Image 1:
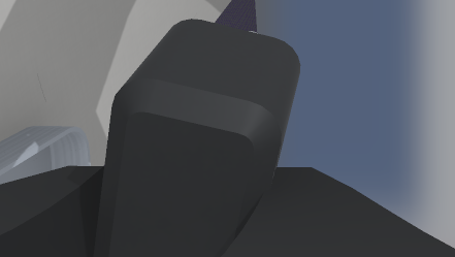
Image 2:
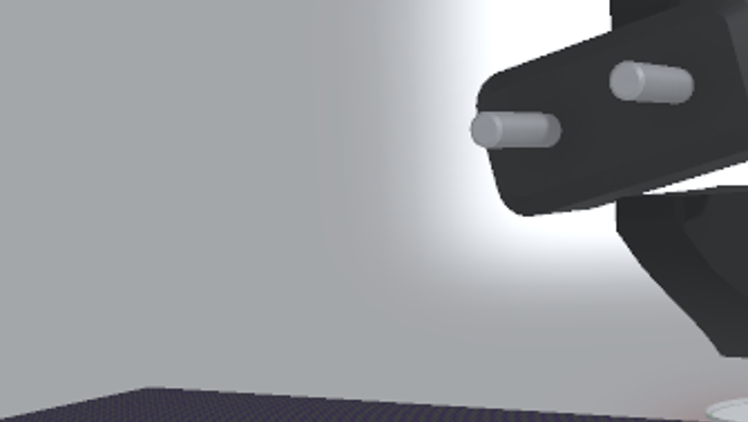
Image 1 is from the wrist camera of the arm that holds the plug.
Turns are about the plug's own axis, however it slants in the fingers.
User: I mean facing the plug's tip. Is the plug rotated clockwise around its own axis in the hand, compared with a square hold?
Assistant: No
